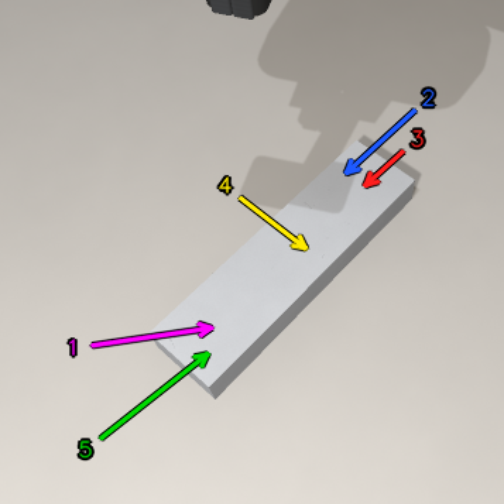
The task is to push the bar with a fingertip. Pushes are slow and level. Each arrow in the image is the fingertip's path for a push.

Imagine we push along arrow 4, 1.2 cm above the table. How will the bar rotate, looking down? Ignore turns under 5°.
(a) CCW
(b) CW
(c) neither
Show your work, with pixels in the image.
The push goes from (240, 198) to (305, 248).
In the image, it goes mostly right.
The center of mass is at (290, 260).
The push's line passes above the center of mass.
Pushing right, above the center of mass, turns it clockwise.
Answer: b
